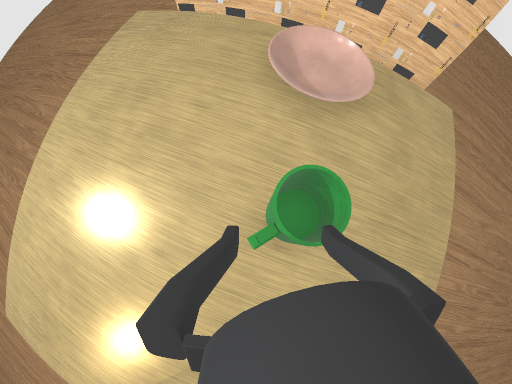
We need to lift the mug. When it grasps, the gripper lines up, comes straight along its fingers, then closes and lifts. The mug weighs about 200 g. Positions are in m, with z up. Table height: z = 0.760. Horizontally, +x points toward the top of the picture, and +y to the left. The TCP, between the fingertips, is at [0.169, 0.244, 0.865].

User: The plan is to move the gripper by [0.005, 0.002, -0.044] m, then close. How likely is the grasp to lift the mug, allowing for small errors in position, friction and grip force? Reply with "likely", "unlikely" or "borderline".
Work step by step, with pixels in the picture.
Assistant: Open fingertips: [239, 230] and [305, 230]
Their height above the table: 0.061 m
Way in: a finger hits the mug at [316, 246].
Answer: unlikely
